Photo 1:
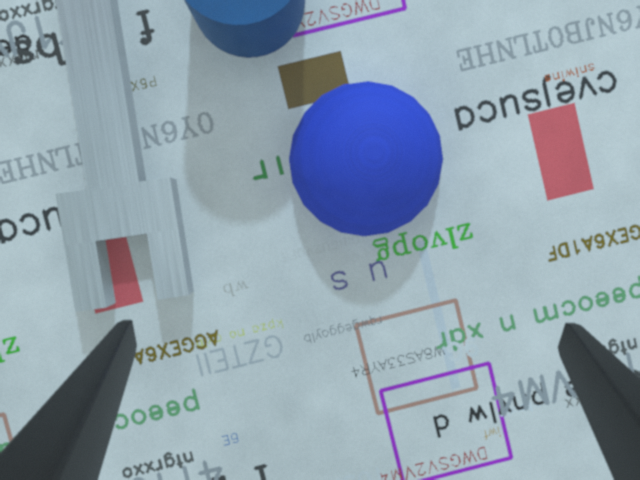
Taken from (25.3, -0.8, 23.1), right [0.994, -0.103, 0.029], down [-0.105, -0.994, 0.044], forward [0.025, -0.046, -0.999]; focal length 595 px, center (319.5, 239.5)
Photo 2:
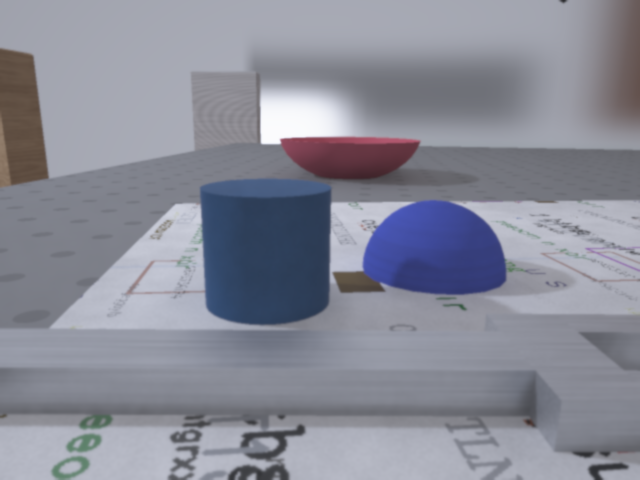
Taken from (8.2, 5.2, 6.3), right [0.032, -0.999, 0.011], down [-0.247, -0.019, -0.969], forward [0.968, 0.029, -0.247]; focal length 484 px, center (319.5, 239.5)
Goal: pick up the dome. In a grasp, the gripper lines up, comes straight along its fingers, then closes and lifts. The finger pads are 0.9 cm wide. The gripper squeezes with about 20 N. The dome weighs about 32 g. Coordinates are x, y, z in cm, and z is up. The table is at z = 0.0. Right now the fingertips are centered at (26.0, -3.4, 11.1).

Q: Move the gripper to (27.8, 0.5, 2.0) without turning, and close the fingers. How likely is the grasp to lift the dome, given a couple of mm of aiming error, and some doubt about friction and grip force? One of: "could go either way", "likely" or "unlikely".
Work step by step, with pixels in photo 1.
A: Open fingertips: (245, 168) and (490, 171)
Their height above the table: 2.0 cm
Way in: clear.
The fingers overlap it by 1.0 cm from their tips.
They meet a corner or a slope.
That's too steep for friction to hold.
Answer: unlikely

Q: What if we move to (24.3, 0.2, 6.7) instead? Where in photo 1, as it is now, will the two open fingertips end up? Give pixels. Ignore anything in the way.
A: (101, 178) and (420, 182)

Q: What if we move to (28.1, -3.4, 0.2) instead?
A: (268, 270) and (491, 272)
